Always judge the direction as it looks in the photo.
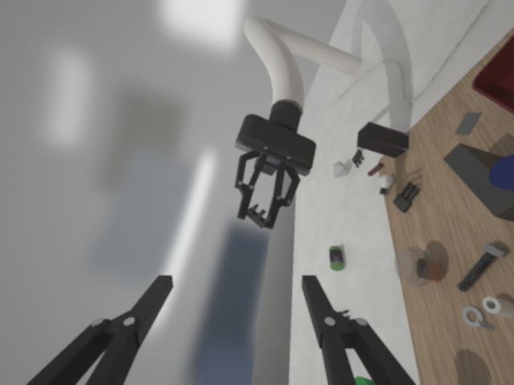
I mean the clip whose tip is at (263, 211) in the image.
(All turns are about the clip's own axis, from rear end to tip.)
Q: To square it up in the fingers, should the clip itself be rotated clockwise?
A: no
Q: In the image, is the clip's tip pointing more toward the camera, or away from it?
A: toward
